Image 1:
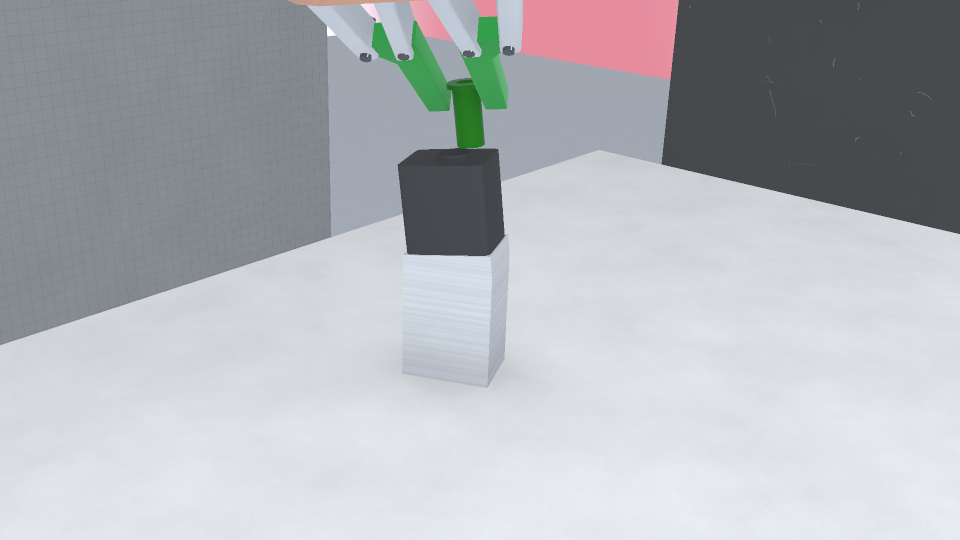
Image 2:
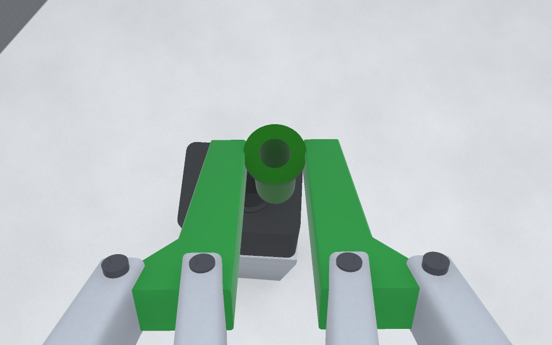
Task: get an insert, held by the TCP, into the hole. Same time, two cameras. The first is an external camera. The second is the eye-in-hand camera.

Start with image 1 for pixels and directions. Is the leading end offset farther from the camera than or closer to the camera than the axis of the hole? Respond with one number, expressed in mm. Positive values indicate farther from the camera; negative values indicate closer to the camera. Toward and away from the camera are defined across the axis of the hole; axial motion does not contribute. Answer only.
-2.3

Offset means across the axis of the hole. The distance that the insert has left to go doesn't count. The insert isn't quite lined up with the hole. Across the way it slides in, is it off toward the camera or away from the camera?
toward
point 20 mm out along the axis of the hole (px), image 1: (449, 106)
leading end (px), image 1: (471, 144)
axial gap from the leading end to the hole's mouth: 3.1 mm
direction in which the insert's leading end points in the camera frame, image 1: [0.08, 0.93, 0.36]
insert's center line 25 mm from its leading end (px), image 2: (274, 156)
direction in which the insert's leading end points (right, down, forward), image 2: [0.00, 0.32, 0.95]
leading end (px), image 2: (275, 184)
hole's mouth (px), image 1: (453, 152)

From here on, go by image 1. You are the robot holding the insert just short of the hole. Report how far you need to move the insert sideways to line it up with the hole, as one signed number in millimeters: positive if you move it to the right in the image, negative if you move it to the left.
-7.8 mm

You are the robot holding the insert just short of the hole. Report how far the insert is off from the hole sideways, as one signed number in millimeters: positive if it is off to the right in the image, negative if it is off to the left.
+7.8 mm
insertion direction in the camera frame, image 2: [0.00, 0.34, 0.94]
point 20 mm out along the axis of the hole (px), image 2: (245, 164)
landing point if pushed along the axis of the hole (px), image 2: (275, 188)
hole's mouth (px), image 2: (249, 187)
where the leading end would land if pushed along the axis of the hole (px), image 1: (471, 152)
